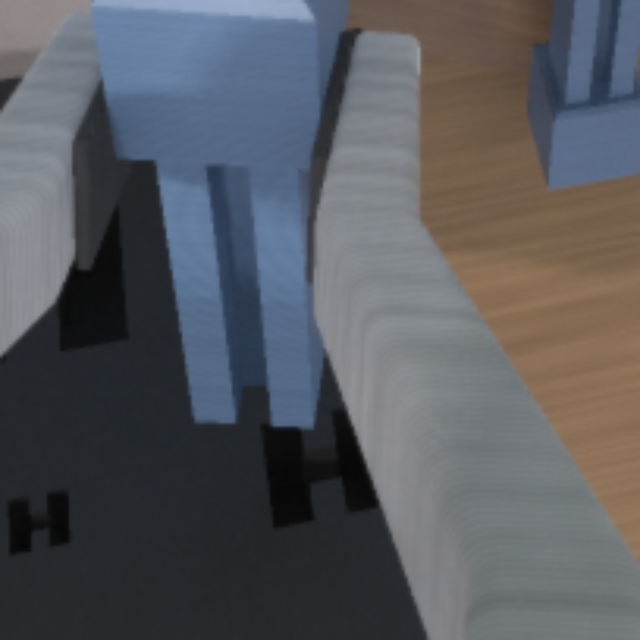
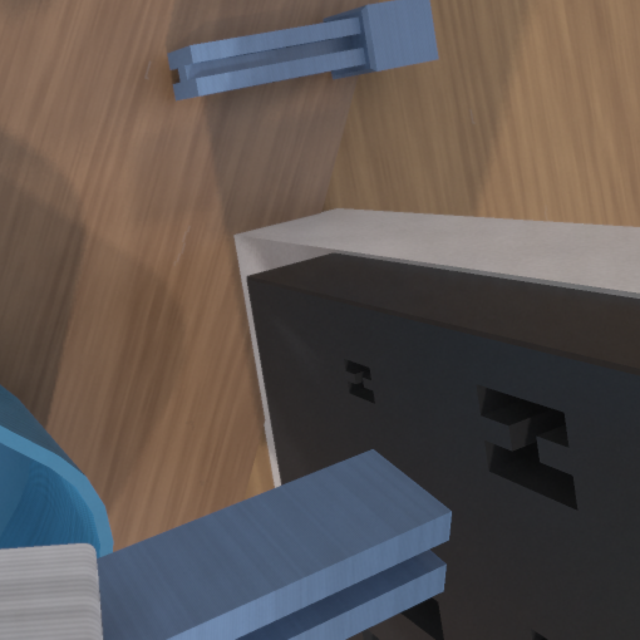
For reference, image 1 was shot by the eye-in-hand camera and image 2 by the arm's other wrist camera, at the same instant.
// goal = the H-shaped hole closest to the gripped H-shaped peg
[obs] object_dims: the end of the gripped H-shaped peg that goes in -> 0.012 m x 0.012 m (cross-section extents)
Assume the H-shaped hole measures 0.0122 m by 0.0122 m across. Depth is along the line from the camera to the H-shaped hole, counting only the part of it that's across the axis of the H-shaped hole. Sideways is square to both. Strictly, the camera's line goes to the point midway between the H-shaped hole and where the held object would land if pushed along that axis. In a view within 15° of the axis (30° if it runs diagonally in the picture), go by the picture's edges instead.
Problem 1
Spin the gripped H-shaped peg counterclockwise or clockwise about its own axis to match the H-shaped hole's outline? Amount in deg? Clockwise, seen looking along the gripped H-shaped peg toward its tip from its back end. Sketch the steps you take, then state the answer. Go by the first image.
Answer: Across its tip, its midline runs from (205, 366) to (321, 373)
Matched to the H-shaped hole, that would run from (204, 381) to (321, 358)
So it's rolled about 16° clockwise
Answer: Counterclockwise, 16°
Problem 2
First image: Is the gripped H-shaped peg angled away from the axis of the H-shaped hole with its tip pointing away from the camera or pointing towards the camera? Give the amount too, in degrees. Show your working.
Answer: Tip at (263, 369)
50 mm back along its center line: (236, 76)
If it were straight, that would be at (240, 65)
The difference has a component of 11.2 px towards the camera
At about 9.29 px/mm, that's 11.2 / 9.29 = 1.2 mm
Its back end leans asin(1.2 / 50) = 1° that way, so its tip points away from the camera
Answer: Away, 1°
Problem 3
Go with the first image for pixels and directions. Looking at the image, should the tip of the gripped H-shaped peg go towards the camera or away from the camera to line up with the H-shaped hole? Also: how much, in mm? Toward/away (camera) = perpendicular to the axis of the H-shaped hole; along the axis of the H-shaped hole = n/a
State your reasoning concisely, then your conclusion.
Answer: The first image: tip at (263, 369), H-shaped hole at (323, 464)
The second image: tip at (407, 517), H-shaped hole at (524, 443)
Let g be the gap along the axis, d the offset away from the first image's camera, and s the offset to the right in the first image
s ≈ -5.6 mm
In the first image it looks 9.7 mm out along the axis: 0.46 g + 0.89 d + 0.03 s = 9.7
In the second image it looks 16.1 mm out along the axis: 0.75 g + 0.51 d - 0.42 s = 16.1
Solving: g = 16.6 mm, d = 2.5 mm
Answer: Towards, 2.5 mm
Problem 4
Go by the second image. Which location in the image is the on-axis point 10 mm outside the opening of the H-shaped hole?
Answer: (462, 468)
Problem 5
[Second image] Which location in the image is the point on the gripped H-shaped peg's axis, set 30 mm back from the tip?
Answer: (196, 610)
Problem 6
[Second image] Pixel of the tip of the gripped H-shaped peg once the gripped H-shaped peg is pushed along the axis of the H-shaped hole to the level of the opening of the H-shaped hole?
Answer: (509, 475)
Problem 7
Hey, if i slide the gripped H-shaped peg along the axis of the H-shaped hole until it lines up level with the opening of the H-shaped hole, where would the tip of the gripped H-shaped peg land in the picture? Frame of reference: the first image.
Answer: (269, 449)
